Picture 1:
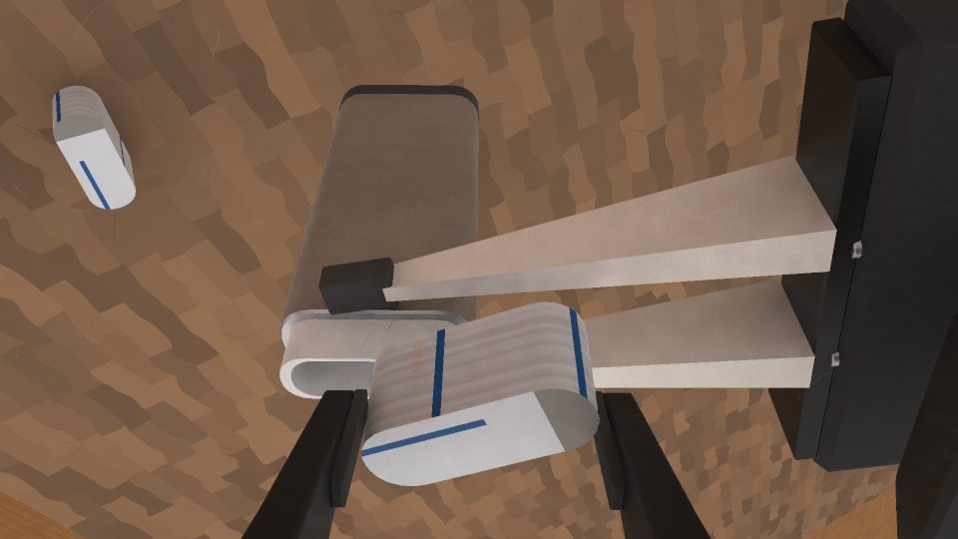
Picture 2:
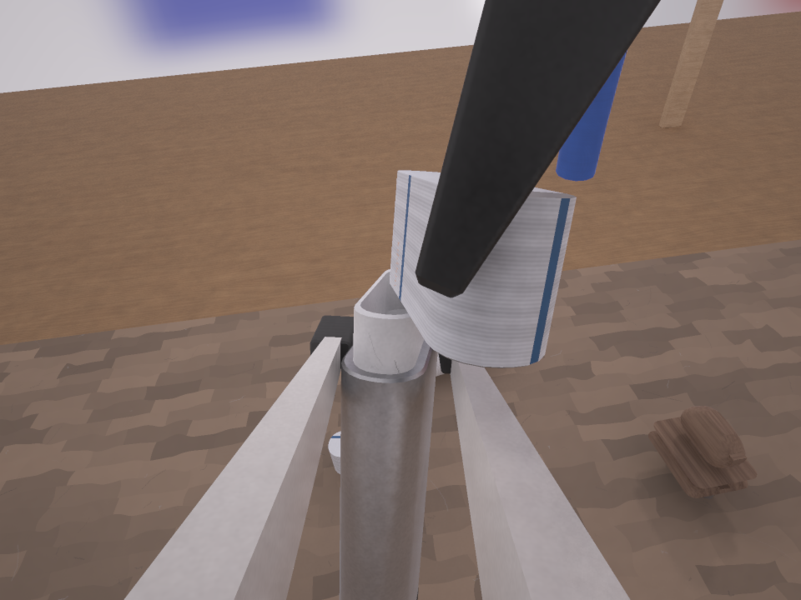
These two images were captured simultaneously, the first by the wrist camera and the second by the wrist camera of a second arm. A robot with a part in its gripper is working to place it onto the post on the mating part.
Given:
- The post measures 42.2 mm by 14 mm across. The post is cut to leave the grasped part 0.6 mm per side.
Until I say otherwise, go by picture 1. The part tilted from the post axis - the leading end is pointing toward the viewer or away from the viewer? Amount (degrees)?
away, 1.7°
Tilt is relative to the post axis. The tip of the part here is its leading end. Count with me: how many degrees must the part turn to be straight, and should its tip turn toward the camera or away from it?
1.7 degrees, toward the camera.
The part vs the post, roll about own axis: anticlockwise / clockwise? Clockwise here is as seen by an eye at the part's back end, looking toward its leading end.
anticlockwise
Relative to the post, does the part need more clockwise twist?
Yes.
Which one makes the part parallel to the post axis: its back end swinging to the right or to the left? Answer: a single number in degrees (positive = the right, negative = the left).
0.2
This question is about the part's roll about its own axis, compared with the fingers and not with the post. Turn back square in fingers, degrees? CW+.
+22.4°
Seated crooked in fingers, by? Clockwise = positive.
-22.4°
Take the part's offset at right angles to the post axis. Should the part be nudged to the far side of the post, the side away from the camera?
Yes
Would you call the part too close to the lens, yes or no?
Yes
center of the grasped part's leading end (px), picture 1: (478, 352)
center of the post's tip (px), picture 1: (372, 379)
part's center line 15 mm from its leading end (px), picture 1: (478, 406)
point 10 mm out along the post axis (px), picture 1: (367, 414)
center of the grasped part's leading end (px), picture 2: (453, 309)
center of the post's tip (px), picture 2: (399, 288)
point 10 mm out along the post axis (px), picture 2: (401, 248)
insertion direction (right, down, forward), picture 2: [-0.05, 0.95, 0.32]
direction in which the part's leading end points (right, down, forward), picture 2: [-0.08, 0.94, 0.32]
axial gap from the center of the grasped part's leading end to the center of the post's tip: 5 mm
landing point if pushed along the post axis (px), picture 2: (451, 332)
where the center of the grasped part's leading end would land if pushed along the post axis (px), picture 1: (478, 336)
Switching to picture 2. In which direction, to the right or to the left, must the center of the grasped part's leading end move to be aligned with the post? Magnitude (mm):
left, 12 mm
